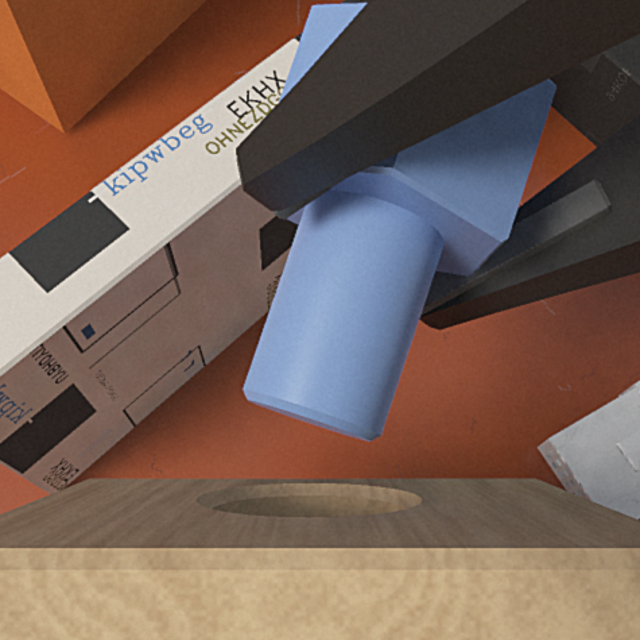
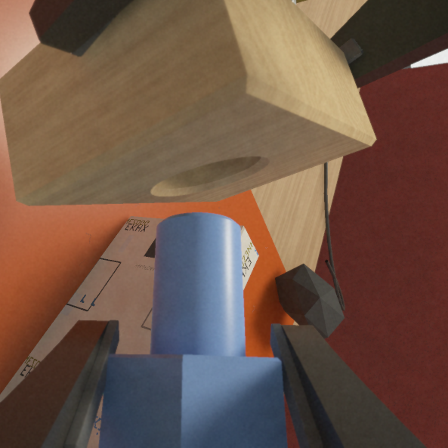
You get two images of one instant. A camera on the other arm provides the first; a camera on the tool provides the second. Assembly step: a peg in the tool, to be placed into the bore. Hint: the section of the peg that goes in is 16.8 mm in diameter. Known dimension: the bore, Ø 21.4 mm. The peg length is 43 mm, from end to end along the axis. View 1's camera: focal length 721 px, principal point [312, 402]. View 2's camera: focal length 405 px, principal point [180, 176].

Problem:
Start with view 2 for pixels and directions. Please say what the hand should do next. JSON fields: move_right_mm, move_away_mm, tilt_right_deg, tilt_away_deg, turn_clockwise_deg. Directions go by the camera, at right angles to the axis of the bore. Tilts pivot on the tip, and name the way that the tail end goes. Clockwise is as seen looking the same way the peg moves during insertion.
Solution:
{"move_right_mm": 4.6, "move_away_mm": -3.0, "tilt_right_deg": 14, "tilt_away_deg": 13, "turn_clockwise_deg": 0}
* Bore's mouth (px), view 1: [309, 497]
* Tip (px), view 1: [309, 420]
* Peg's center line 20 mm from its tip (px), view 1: [363, 258]
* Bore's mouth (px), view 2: [209, 178]
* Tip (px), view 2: [198, 224]
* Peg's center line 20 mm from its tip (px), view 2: [197, 331]
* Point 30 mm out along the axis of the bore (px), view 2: [252, 334]
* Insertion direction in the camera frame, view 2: [-0.24, -0.94, 0.23]
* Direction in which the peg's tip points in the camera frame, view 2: [0.02, -0.91, 0.42]
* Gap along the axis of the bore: 8.0 mm
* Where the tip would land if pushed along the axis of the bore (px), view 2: [188, 187]
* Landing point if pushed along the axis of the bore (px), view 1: [309, 490]
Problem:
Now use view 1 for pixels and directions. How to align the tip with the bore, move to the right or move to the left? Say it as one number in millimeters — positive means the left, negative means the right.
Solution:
0.0
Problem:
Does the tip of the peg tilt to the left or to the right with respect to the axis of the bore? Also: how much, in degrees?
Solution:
19° left
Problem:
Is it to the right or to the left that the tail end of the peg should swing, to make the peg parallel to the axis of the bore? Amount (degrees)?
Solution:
19° left
